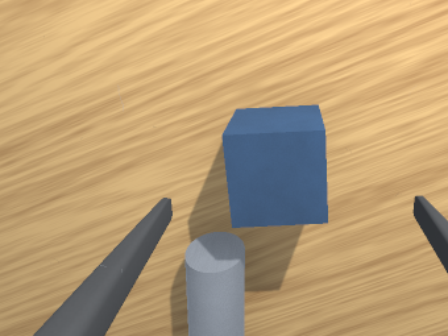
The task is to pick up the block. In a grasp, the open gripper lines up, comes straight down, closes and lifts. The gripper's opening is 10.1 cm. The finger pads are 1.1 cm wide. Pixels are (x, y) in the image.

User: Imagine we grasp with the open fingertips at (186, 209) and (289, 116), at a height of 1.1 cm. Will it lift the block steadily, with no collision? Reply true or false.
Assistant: false
